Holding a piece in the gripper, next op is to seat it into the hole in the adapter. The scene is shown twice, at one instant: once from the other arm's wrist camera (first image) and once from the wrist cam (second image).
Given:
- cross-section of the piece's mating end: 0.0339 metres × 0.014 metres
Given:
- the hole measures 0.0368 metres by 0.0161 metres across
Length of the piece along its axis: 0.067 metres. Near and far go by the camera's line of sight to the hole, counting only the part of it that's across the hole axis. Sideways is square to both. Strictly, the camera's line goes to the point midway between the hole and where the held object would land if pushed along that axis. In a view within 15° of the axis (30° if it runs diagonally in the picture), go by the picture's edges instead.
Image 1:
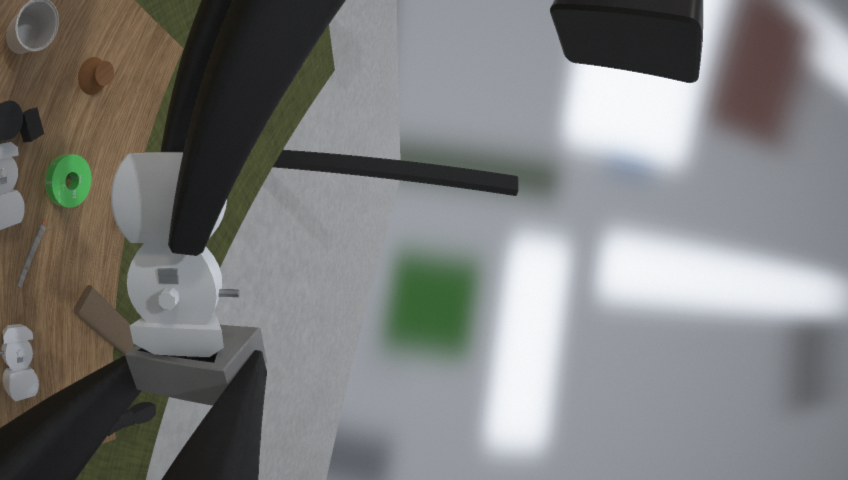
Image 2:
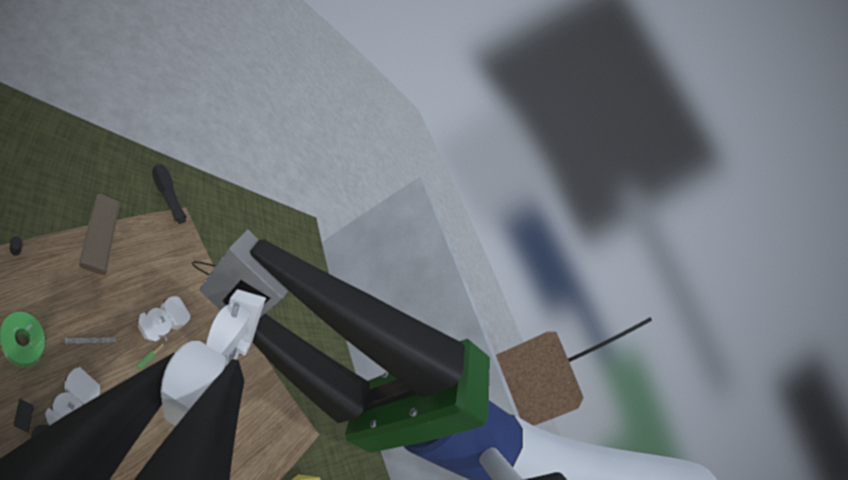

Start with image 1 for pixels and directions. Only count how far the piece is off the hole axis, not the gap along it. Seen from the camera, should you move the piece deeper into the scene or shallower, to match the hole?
Deeper

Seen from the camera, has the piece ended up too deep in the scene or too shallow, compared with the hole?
Too shallow

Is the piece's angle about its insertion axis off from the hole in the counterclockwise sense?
Yes.

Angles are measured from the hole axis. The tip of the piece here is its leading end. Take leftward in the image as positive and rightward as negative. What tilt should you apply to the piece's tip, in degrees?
-5°
